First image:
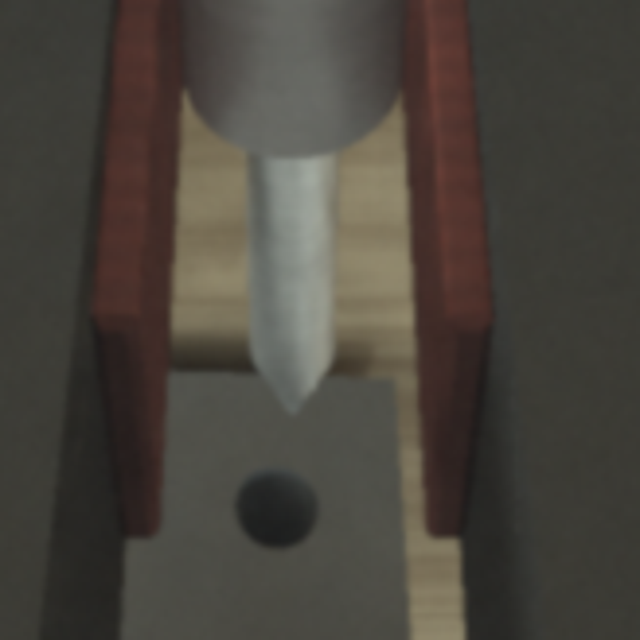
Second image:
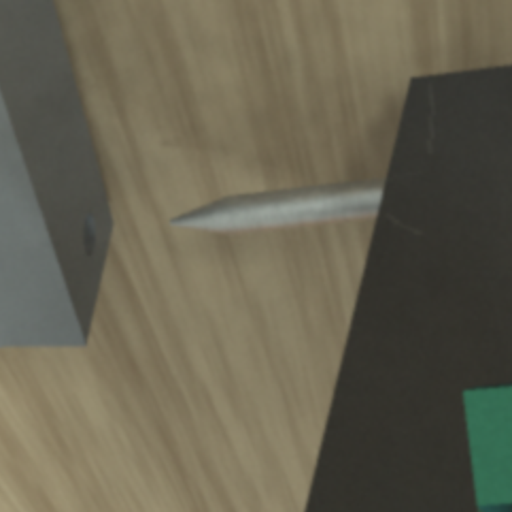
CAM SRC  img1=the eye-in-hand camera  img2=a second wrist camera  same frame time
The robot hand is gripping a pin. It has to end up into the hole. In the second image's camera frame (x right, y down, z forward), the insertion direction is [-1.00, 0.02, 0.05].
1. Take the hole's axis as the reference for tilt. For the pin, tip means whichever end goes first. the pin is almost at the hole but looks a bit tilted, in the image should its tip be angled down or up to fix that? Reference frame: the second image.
its tip should be angled up.
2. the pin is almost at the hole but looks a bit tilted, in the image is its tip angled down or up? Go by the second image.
its tip is angled down.
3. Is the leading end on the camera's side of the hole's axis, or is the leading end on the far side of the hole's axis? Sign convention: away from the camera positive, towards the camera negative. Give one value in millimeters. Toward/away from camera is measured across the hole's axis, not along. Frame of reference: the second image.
1
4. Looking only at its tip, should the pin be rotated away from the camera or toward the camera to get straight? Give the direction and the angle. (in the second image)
Toward the camera, 4°
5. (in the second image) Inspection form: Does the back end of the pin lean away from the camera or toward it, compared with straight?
The back end leans 4° toward the camera.
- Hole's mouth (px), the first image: (276, 507)
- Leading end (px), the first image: (292, 408)
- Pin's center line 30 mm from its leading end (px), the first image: (292, 96)
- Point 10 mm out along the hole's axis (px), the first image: (294, 432)
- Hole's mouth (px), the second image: (89, 234)
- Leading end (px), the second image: (170, 222)
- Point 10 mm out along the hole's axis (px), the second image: (172, 232)
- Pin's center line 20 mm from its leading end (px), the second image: (334, 203)
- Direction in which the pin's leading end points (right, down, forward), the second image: [-0.99, 0.12, 0.10]
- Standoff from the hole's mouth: 10 mm
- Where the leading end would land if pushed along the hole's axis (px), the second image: (92, 223)
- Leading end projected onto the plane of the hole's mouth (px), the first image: (275, 480)
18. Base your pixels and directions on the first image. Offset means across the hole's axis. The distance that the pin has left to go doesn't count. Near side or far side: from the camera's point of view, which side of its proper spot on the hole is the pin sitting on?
Far side
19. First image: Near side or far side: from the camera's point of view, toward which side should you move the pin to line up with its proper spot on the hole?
Near side
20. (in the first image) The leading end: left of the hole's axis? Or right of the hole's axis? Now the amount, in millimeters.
0 mm
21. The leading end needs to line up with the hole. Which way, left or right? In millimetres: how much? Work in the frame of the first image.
0 mm
